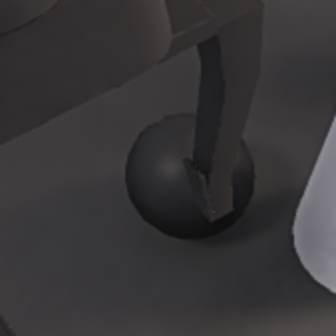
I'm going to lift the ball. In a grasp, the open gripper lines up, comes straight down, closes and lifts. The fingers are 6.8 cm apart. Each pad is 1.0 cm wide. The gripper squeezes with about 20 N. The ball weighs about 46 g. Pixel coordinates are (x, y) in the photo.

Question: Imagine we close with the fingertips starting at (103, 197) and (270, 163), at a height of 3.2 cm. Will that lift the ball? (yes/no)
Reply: yes
